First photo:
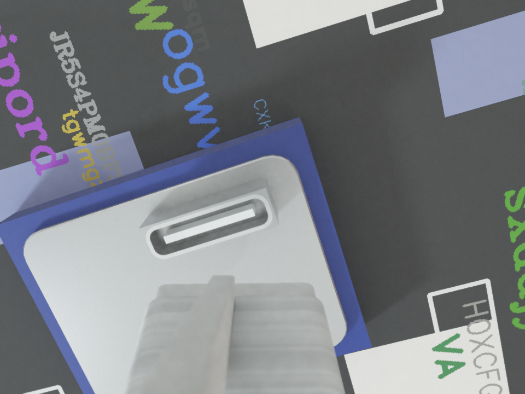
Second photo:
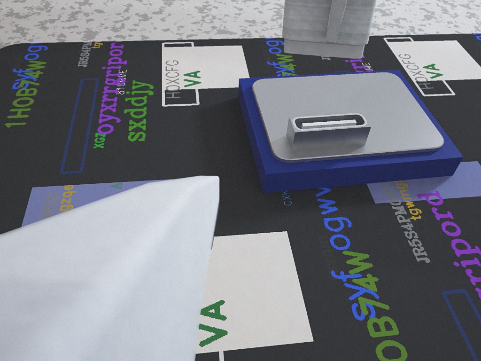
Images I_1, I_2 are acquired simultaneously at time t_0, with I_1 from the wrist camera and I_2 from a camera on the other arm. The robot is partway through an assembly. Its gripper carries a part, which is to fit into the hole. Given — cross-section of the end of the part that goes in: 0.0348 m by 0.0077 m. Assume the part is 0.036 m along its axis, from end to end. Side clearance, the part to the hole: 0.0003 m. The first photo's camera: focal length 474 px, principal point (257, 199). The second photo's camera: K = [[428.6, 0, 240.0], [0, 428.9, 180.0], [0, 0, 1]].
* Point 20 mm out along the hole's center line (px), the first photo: (198, 255)
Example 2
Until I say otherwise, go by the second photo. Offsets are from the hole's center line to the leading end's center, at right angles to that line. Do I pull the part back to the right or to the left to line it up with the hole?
right
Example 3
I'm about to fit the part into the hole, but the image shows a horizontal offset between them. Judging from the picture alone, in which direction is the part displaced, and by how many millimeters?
Left, 10.4 mm.
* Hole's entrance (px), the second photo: (329, 121)
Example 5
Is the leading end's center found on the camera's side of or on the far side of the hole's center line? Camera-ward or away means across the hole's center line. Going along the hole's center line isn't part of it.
Far side
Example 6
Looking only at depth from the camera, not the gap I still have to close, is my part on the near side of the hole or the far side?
It's on the far side.
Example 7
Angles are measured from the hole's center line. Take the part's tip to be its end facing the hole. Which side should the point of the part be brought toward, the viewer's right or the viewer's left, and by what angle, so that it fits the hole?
The viewer's left, 4°
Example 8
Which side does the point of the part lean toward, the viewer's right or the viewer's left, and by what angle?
The viewer's right, 4°
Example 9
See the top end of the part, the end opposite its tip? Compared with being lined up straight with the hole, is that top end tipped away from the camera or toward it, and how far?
Away from the camera, 9 degrees.
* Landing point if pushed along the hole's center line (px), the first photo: (243, 238)
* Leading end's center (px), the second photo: (322, 53)
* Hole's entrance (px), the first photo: (208, 227)
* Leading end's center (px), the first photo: (235, 296)
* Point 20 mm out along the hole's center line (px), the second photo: (338, 88)
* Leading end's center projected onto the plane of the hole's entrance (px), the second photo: (309, 114)
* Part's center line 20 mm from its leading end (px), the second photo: (328, 6)
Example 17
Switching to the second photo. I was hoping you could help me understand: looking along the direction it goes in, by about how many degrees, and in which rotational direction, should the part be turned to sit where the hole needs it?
19° counterclockwise
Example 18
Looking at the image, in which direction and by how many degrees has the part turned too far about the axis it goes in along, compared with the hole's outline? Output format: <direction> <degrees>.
clockwise 19
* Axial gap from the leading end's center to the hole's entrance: 34.7 mm
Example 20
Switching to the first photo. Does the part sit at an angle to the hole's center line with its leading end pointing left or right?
Left
